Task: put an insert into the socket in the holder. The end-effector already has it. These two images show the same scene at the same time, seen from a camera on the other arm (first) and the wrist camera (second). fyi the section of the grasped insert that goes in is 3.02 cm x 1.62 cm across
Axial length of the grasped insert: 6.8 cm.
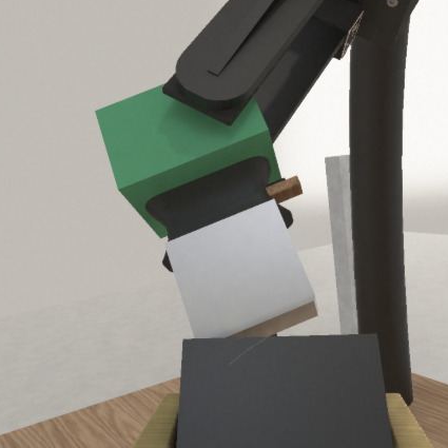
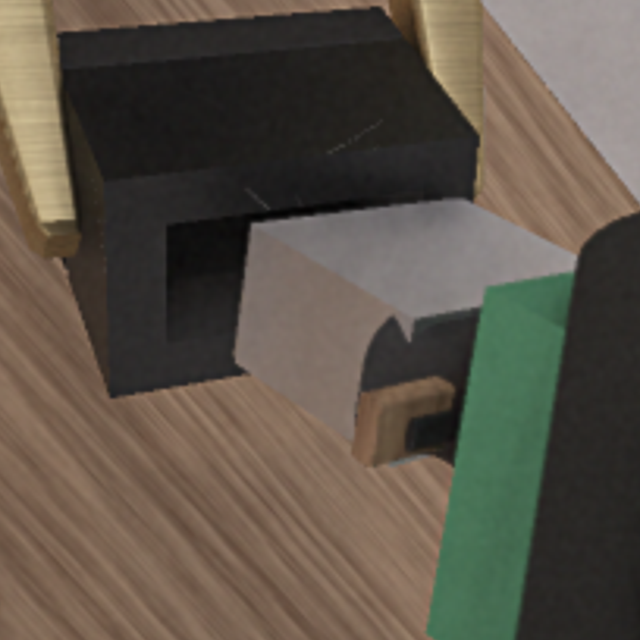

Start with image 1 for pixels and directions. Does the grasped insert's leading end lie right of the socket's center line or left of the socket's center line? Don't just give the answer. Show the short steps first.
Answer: Tip at [262, 330], socket at [278, 360]
Gap along the axis ≈ 6.6 mm
Pushed straight in, it lands at [263, 356]
Its miss has a component of 15.4 px left
Scale that way ≈ 4.11 px/mm
Offset = 15.4 / 4.11 = 3.7 mm
Answer: left

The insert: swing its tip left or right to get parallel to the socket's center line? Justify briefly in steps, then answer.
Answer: Tip at [262, 330]
50 mm back along its center line: [201, 167]
If it were straight, that would be at [258, 171]
The difference has a component of 55.5 px left
At about 3.46 px/mm, that's 55.5 / 3.46 = 16.0 mm
Its back end leans asin(16.0 / 50) = 19° that way, so its tip points right
Answer: left

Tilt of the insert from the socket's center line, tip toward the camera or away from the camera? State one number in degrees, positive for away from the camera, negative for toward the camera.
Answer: 8

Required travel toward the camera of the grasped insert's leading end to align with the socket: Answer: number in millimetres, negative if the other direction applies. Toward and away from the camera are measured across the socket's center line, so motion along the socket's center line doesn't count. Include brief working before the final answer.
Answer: Image 1: tip at [262, 330], socket at [278, 360]
Image 2: tip at [347, 272], socket at [297, 265]
Let g be the gap along the axis, d the offset away from image 1's camera, and s the offset to the right in image 1
s ≈ -3.8 mm
In image 1 it looks 7.2 mm out along the axis: 0.94 g - 0.35 d = 7.2
In image 2 it looks 3.4 mm out along the axis: 0.61 g + 0.71 d - 0.35 s = 3.4
Solving: g = 6.6 mm, d = -2.8 mm
Answer: -2.8

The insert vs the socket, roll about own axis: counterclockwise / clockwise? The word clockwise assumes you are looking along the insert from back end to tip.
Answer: clockwise

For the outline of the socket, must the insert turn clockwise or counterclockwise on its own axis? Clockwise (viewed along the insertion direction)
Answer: counterclockwise

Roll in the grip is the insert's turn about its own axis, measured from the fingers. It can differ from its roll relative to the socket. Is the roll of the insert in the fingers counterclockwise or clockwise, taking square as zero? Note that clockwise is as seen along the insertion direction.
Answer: clockwise

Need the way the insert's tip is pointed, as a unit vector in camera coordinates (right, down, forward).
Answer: [0.36, 0.83, -0.43]

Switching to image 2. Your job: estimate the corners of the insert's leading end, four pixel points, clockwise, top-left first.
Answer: [251, 223], [451, 198], [431, 315], [233, 353]

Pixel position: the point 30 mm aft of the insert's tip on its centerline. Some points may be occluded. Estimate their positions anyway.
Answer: [522, 373]

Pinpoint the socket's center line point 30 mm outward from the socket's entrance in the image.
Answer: [380, 419]

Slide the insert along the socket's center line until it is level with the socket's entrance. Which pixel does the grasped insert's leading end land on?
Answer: [330, 242]

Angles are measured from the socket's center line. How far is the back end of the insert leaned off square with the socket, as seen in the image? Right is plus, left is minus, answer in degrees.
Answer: 20°
